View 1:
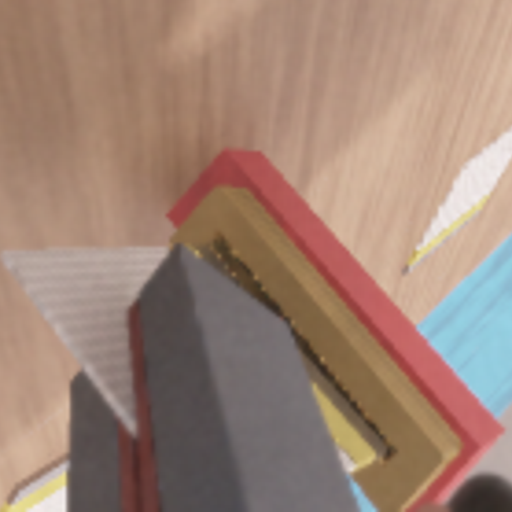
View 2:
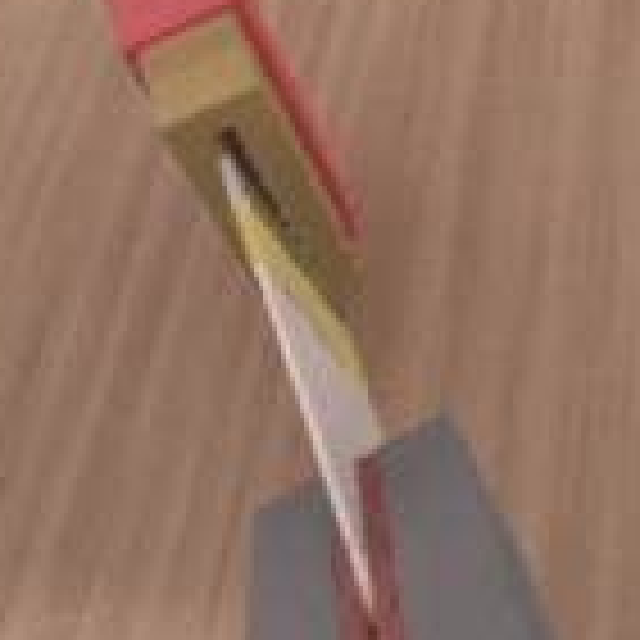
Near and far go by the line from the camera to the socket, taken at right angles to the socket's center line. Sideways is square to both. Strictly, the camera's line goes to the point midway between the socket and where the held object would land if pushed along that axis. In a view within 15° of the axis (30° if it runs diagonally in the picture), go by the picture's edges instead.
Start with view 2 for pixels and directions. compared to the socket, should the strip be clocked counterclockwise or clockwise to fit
clockwise
